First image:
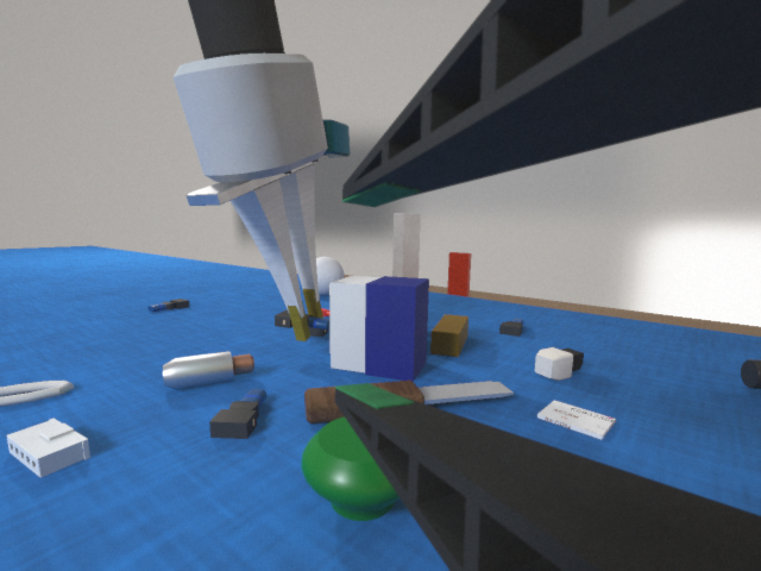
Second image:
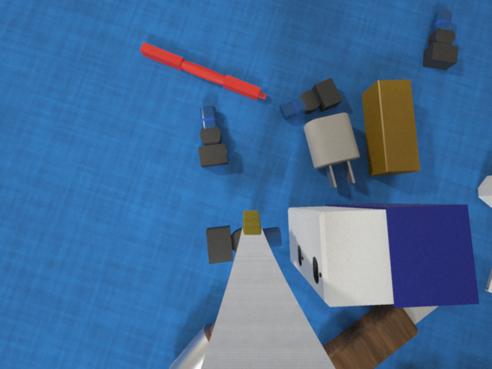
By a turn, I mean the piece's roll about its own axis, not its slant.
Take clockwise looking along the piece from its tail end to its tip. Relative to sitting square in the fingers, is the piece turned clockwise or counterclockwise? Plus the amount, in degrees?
Counterclockwise, 17 deg
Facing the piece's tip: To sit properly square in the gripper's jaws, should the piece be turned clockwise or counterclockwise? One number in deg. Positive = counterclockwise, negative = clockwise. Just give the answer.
17
